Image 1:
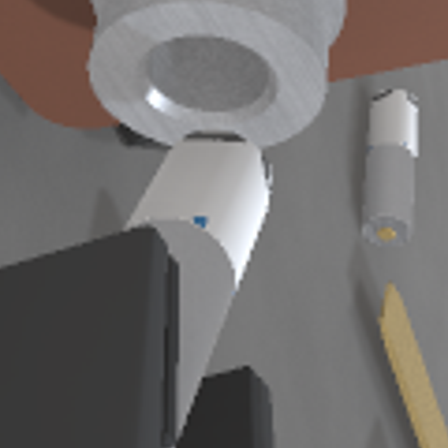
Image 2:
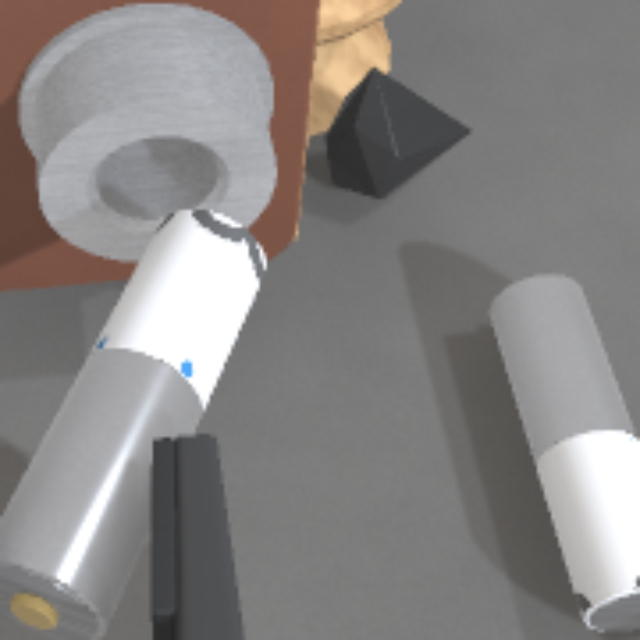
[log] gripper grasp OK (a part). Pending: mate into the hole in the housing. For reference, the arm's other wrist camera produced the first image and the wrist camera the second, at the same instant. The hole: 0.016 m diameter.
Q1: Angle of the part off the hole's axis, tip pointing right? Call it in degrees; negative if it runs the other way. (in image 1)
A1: 10
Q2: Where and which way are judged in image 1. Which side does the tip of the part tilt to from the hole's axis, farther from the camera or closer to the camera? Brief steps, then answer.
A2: If it were straight, the part would be seen about 56° from end-on
It's seen about 31° from end-on
Its tail end leans 56 - 31 = 25° closer to the camera, so its tip points farther from the camera
=> Farther
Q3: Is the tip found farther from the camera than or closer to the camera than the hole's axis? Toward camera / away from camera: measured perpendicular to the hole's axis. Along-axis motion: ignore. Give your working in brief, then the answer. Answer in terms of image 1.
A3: Image 1: tip at (218, 178), hole at (206, 82)
Image 2: tip at (212, 249), hole at (158, 187)
Let g be the gap along the axis, d the offset away from image 1's camera, and s the offset to the right in image 1
s ≈ 3.1 mm
In image 1 it looks 11.9 mm out along the axis: 0.78 g + 0.62 d - 0.01 s = 11.9
In image 2 it looks 5.5 mm across the axis (right is positive): 0.84 d + 0.54 s = 5.5
Solving: g = 11.7 mm, d = 4.6 mm
=> Farther
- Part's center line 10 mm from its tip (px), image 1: (200, 217)
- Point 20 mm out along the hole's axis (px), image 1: (189, 211)
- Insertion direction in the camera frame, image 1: [0.09, -0.77, 0.63]
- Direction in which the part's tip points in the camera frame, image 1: [0.22, -0.39, 0.89]
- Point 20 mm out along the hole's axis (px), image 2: (176, 311)
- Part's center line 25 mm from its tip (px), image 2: (135, 406)
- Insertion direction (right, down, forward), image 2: [-0.11, -0.77, 0.63]
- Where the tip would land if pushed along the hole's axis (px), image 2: (200, 180)
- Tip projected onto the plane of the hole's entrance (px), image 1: (227, 106)
